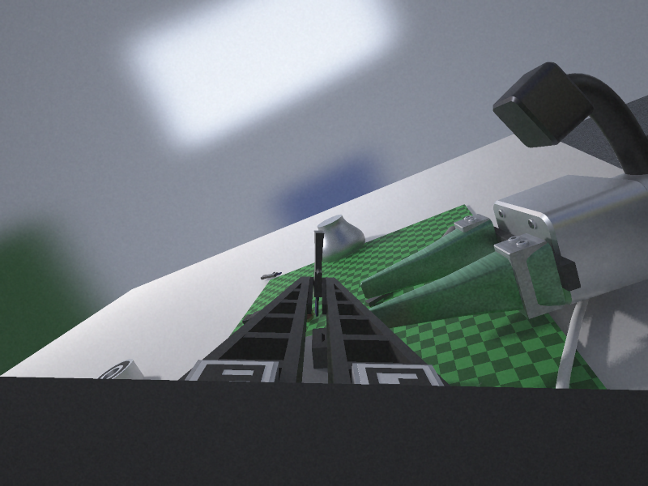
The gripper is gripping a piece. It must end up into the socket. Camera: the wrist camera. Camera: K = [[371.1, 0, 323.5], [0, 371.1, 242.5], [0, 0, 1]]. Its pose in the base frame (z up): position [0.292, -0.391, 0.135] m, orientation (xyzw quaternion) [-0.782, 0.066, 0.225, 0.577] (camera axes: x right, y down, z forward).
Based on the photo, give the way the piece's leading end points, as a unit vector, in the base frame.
[-0.43, -0.16, -0.89]
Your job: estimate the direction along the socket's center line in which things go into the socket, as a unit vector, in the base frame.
[-0.35, -0.07, -0.94]
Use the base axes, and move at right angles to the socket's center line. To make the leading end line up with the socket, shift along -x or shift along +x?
+x
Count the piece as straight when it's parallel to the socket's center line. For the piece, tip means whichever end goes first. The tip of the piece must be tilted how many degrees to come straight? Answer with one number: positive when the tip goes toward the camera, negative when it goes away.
-4°
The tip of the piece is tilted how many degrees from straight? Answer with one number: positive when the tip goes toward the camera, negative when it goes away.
+4°
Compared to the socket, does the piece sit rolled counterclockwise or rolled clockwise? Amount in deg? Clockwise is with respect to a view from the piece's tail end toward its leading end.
Unclear from this view: probably between 9 degrees clockwise and 22 degrees counterclockwise. I'd look again from closer, or from another side.
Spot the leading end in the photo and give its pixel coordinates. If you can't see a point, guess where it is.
(316,314)
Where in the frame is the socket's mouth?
(323,337)
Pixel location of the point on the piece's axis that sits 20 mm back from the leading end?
(317,273)
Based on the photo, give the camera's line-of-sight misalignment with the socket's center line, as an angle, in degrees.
61
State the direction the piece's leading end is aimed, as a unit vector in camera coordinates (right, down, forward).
[-0.03, 0.98, 0.18]
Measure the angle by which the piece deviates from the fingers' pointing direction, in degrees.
90
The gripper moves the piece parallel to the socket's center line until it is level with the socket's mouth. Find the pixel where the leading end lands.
(318,336)
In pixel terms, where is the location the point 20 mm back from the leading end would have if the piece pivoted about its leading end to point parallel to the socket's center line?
(313,274)
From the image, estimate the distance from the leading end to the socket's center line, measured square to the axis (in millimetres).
2.5
